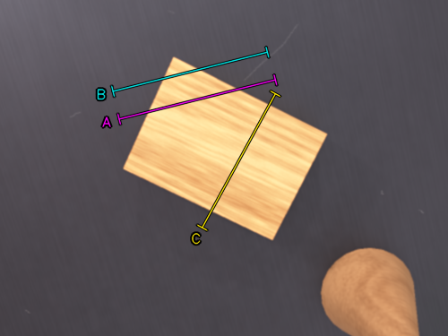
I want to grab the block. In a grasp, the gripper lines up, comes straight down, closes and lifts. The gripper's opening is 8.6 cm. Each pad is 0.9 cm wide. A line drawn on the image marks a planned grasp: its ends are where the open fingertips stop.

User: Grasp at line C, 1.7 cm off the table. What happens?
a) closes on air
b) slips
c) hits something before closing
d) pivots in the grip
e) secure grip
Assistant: e
